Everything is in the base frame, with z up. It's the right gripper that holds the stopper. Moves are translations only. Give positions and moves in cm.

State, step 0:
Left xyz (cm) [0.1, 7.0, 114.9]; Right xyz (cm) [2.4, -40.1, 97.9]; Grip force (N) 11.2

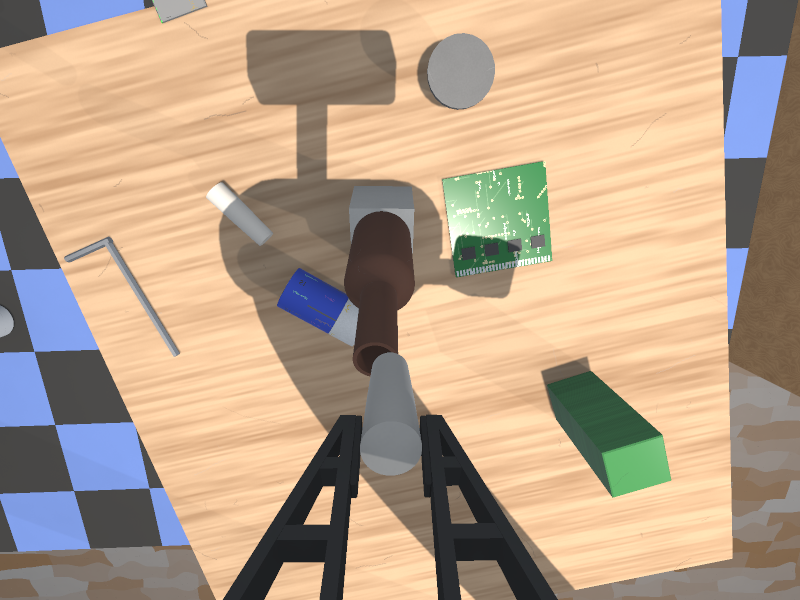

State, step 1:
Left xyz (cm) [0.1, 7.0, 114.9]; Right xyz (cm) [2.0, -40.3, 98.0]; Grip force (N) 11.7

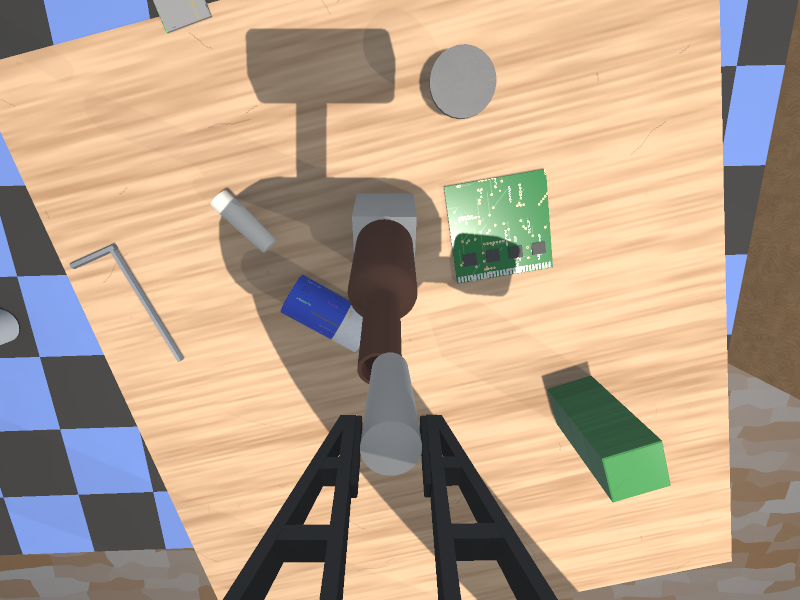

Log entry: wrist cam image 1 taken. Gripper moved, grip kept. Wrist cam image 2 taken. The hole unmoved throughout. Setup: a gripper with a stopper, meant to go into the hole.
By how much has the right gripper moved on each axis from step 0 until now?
[-0.4, -0.2, 0.1]
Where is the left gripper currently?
[0.1, 7.0, 114.9]
